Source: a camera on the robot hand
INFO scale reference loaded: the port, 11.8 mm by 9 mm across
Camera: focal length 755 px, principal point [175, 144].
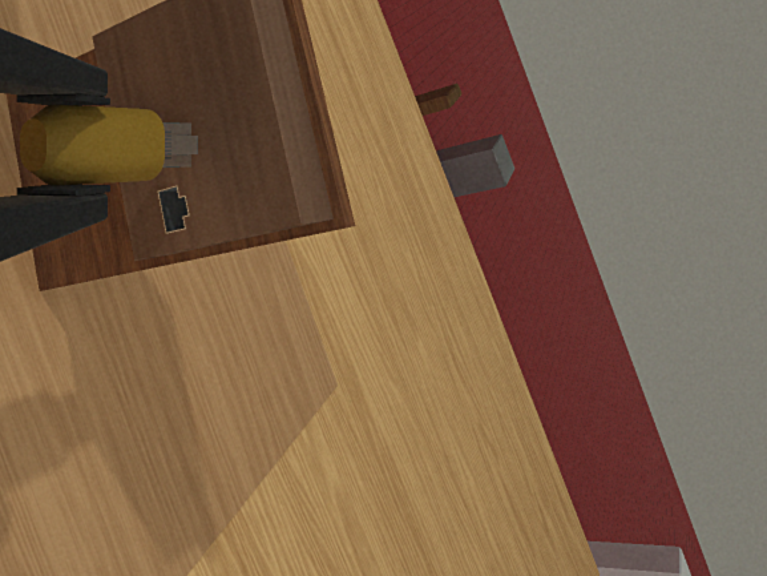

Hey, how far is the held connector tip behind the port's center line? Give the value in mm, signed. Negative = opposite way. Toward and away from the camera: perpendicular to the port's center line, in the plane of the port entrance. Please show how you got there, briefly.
Tip at [182, 144], port at [171, 209]
Gap along the axis ≈ 7.0 mm
Pushed straight in, it lands at [197, 144]
Its miss has a component of 30.0 px toward the viewer
Scale that way ≈ 2.81 px/mm
Offset = 30.0 / 2.81 = 10.7 mm
Final answer: -10.7
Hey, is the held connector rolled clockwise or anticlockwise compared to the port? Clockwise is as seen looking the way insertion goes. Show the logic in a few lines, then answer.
Across its tip, its midline runs from [182, 123] to [182, 166]
Matched to the port, that would run from [177, 124] to [186, 166]
So it's rolled about 15° clockwise
Final answer: Clockwise
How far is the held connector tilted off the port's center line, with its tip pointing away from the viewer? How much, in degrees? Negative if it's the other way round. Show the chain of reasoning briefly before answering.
Tip at [182, 144]
50 mm back along its center line: [38, 144]
If it were straight, that would be at [39, 145]
The difference has a component of 1.0 px away from the viewer
At about 3.08 px/mm, that's 1.0 / 3.08 = 0.3 mm
Its back end leans asin(0.3 / 50) = 0° that way
Final answer: 0
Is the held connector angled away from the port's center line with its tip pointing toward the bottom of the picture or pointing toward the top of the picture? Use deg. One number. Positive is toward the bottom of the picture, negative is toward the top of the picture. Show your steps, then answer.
Tip at [182, 144]
50 mm back along its center line: [38, 144]
If it were straight, that would be at [39, 145]
The difference has a component of 0.4 px toward the top of the picture
At about 4.6 px/mm, that's 0.4 / 4.6 = 0.1 mm
Its back end leans asin(0.1 / 50) = 0° that way
Final answer: 0
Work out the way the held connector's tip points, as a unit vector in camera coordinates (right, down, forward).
[0.63, 0.00, 0.77]
